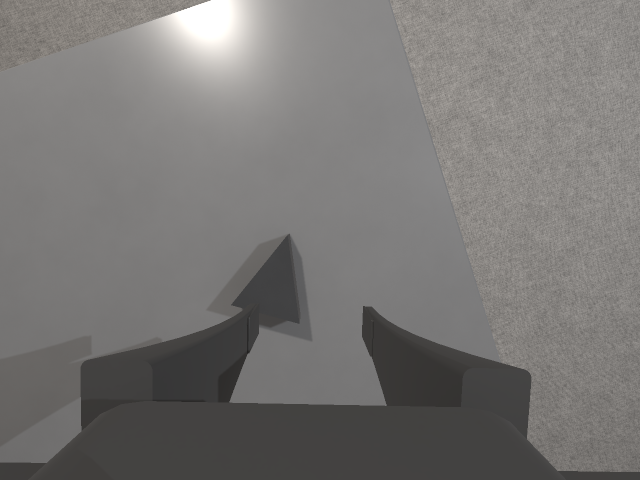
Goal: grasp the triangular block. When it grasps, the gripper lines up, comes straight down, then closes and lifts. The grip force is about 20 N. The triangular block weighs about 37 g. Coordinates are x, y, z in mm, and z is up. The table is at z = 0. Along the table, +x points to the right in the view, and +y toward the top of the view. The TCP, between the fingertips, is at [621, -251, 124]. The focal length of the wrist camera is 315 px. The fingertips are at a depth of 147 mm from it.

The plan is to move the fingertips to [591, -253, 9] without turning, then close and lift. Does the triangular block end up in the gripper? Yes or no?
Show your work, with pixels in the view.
Open fingertips: [246, 277] and [304, 278]
Their height above the table: 9 mm
Way in: clear.
The fingers overlap it by 14 mm from their tips.
Width at the pads: 39 mm
Once gripped, the pads press on it about 25° from head-on.
Weight: about 37 g
Center of mass: [274, 285], 6 mm horizontally from the middle of where it's gripped
The pads can hold that.
Answer: Yes

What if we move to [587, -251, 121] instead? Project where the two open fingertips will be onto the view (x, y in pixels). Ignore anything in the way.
[186, 317] and [288, 319]

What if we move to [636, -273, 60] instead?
[297, 319] and [369, 321]

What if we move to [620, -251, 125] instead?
[254, 319] and [359, 322]

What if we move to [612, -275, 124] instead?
[239, 367] and [341, 369]

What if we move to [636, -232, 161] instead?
[283, 295] and [422, 299]

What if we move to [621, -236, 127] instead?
[257, 287] and [363, 290]

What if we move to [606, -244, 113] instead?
[231, 298] and [328, 300]
